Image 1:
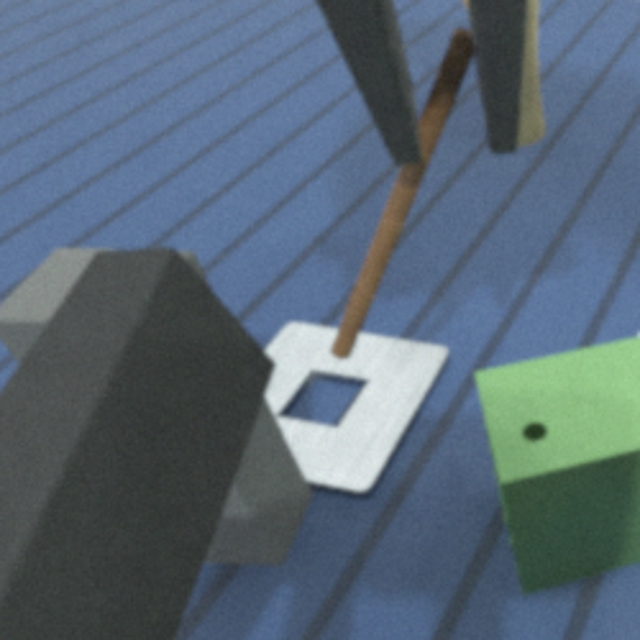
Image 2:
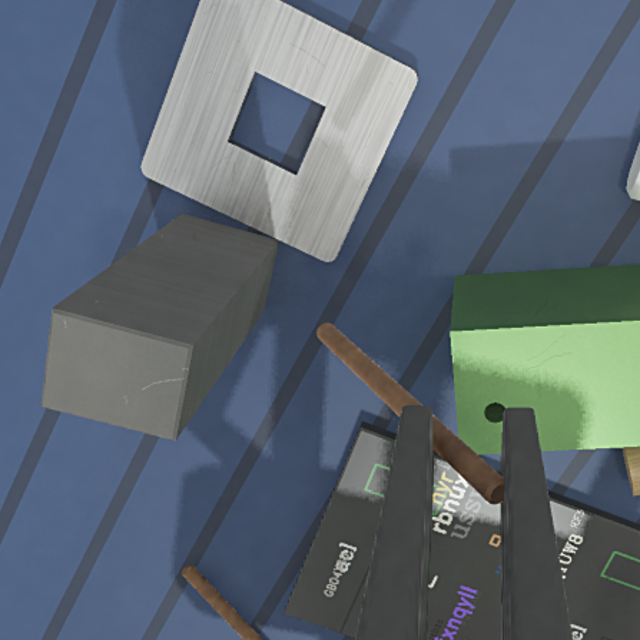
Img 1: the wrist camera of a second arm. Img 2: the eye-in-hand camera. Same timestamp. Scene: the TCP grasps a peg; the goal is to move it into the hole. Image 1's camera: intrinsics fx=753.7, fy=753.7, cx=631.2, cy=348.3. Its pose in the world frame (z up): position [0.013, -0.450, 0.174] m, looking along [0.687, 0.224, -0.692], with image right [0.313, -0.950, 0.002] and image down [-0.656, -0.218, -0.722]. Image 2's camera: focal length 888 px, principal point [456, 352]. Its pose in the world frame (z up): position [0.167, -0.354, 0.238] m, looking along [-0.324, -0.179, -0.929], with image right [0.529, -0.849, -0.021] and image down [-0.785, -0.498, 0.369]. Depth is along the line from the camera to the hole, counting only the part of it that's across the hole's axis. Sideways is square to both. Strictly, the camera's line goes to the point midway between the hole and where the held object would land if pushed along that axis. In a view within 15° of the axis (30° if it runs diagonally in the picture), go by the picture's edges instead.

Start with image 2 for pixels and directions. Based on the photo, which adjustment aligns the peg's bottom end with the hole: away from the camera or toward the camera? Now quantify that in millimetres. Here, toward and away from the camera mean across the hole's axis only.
Away, 16 mm
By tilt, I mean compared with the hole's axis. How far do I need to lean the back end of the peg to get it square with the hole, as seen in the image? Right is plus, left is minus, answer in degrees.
-29°
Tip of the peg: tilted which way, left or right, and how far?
29° to the left
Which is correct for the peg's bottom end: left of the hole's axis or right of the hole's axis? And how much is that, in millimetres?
Left, 39 mm
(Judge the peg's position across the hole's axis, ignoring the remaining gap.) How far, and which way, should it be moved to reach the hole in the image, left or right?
39 mm right
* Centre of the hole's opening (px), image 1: [534, 431]
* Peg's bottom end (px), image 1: [339, 354]
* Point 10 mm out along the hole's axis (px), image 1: [530, 396]
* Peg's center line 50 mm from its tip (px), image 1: [423, 144]
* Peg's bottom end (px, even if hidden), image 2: [325, 331]
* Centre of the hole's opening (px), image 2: [495, 412]
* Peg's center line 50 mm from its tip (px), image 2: [435, 433]
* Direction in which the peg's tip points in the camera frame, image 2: [-0.47, -0.35, 0.81]
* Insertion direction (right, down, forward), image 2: [0.02, -0.37, 0.93]
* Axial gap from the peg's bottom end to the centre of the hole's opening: 8 mm
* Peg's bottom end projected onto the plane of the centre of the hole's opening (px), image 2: [331, 317]
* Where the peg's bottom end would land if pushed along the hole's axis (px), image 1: [350, 382]
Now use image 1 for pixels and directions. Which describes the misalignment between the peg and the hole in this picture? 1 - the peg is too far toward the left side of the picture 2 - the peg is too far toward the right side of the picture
1
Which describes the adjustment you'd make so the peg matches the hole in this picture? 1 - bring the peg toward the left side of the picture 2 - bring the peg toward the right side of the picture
2
